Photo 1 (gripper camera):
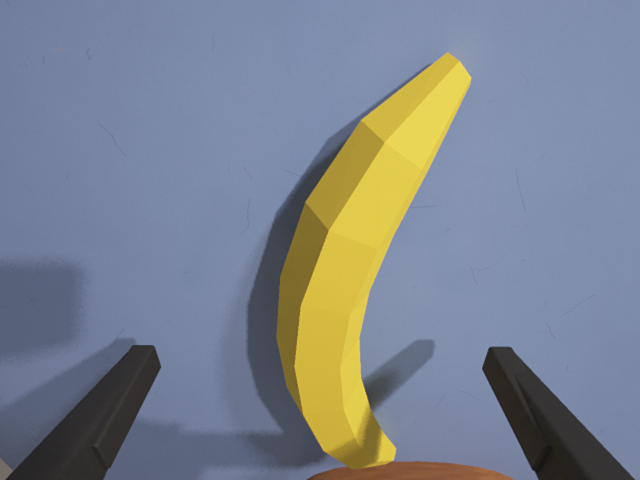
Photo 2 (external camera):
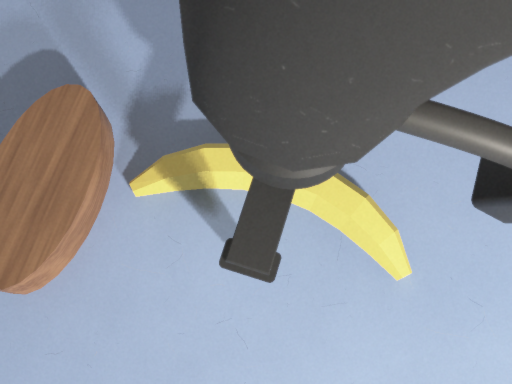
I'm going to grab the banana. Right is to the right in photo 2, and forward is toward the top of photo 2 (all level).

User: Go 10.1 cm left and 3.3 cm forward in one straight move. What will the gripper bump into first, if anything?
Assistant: The oval wooden block
